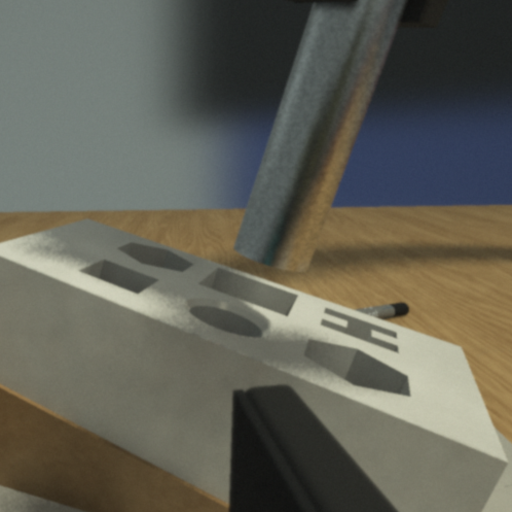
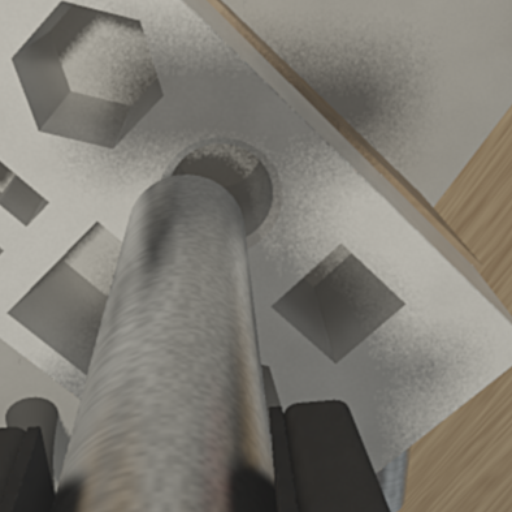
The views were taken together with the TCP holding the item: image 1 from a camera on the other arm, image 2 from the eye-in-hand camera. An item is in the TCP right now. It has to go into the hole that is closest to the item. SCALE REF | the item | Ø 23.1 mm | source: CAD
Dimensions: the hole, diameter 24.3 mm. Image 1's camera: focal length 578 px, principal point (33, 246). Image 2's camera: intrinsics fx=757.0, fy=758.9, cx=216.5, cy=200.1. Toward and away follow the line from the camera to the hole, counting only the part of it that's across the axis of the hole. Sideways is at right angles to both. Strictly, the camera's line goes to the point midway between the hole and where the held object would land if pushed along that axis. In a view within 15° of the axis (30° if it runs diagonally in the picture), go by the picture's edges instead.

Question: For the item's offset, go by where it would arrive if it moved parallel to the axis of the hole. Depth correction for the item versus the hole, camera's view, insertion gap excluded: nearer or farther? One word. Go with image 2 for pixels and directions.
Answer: farther
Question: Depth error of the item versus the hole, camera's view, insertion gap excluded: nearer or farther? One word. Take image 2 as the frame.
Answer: nearer
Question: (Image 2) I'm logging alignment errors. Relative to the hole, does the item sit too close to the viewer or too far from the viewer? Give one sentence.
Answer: It sits too close to the viewer.
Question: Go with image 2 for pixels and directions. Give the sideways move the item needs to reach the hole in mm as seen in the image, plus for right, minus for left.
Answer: +7.1 mm
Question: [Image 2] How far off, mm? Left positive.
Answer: 7.1 mm
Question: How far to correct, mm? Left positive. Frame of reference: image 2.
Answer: -7.1 mm
